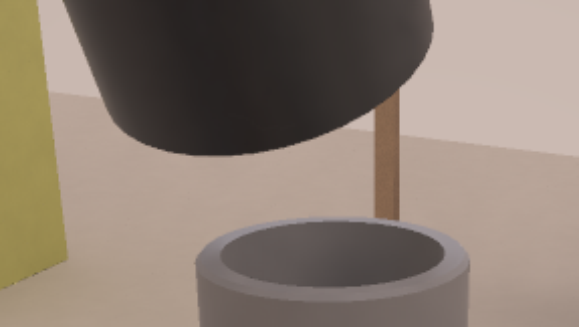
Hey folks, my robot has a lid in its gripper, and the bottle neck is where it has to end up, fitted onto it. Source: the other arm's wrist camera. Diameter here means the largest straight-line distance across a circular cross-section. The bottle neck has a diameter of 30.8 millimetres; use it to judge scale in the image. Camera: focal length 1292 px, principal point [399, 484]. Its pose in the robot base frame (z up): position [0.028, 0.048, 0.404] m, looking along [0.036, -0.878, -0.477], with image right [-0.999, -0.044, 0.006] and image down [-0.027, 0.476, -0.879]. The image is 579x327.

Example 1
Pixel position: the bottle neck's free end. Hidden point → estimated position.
[332, 251]
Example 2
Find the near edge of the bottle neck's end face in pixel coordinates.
[337, 294]
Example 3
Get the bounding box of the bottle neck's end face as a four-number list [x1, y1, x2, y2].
[200, 216, 463, 294]
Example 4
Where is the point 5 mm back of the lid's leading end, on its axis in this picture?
[255, 12]
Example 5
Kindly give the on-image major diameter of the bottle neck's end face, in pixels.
262 px
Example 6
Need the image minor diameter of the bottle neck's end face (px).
77 px
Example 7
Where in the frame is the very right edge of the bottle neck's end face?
[463, 249]
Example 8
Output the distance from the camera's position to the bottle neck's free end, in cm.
14.8 cm
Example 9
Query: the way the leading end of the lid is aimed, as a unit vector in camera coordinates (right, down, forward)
[0.18, 0.64, 0.75]
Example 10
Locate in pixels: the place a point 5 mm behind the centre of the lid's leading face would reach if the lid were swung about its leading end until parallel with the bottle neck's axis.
[265, 5]
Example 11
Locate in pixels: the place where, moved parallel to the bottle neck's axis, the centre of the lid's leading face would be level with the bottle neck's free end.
[275, 245]
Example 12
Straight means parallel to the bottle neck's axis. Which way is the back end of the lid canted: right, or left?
It's canted left.
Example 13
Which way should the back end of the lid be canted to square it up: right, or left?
It should be canted right.
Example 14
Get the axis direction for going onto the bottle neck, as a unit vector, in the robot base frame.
[-0.01, 0.03, -1.00]
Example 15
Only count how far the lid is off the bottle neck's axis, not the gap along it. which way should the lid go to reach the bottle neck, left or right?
right
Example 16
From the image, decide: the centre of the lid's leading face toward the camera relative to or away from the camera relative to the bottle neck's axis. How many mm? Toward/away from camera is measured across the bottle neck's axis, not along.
away, 3 mm
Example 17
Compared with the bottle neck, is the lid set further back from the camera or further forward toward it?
Further back
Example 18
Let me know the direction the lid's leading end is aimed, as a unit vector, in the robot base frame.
[-0.17, -0.36, -0.92]
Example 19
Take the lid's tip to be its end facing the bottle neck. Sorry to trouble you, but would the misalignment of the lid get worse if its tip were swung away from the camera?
Yes
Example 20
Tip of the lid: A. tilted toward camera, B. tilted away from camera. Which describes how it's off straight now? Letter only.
B
